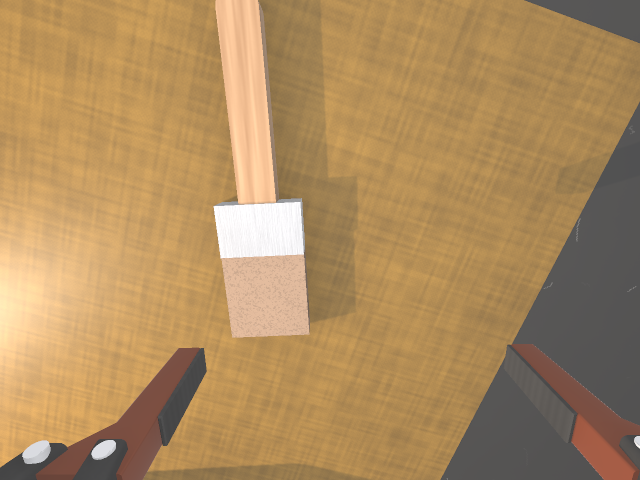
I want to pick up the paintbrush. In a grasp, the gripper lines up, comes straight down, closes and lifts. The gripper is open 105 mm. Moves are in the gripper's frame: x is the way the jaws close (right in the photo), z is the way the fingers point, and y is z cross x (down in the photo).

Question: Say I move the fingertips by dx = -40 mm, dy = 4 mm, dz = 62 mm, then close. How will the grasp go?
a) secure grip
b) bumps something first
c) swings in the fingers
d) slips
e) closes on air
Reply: a

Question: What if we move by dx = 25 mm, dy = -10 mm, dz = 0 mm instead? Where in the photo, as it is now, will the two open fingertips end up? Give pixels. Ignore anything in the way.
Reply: (275, 333) and (583, 329)

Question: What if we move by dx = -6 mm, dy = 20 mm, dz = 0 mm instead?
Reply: (195, 406) and (481, 404)

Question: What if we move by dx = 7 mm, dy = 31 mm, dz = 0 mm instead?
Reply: (232, 429) and (513, 427)
